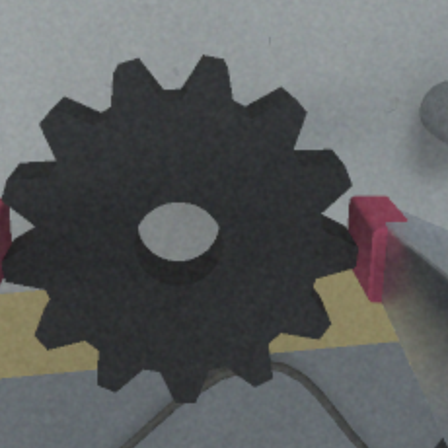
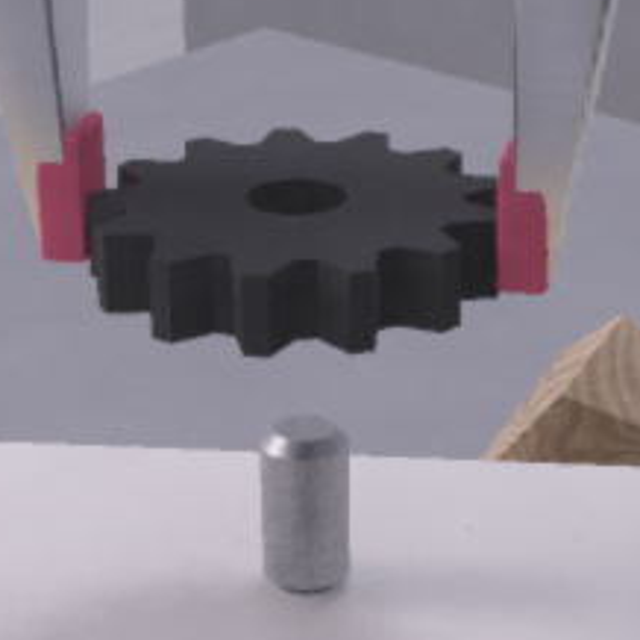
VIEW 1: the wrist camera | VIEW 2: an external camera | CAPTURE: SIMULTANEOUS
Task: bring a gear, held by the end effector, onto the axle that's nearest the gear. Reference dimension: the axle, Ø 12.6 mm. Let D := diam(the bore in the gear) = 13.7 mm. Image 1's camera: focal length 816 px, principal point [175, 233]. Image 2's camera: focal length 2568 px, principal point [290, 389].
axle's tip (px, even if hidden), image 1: [175, 161]
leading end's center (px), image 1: [178, 222]
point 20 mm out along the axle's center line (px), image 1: [175, 189]
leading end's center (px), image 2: [297, 273]
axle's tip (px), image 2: [303, 428]
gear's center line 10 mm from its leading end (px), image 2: [296, 203]
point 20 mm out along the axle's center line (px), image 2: [301, 296]
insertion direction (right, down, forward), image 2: [0.02, 0.91, 0.42]
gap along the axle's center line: 0.0251 m
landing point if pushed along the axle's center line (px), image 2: [300, 441]
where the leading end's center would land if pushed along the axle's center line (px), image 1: [178, 183]
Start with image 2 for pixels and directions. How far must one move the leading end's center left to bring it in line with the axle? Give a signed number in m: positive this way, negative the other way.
-0.0005
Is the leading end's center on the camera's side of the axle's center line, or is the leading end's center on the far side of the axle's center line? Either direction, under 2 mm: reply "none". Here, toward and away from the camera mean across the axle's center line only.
camera's side
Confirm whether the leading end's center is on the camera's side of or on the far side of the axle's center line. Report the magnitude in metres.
0.0043 m to the camera's side
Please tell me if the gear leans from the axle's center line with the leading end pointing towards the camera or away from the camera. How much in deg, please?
0.0°
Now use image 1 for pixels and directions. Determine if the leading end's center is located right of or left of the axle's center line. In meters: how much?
0.0006 m right
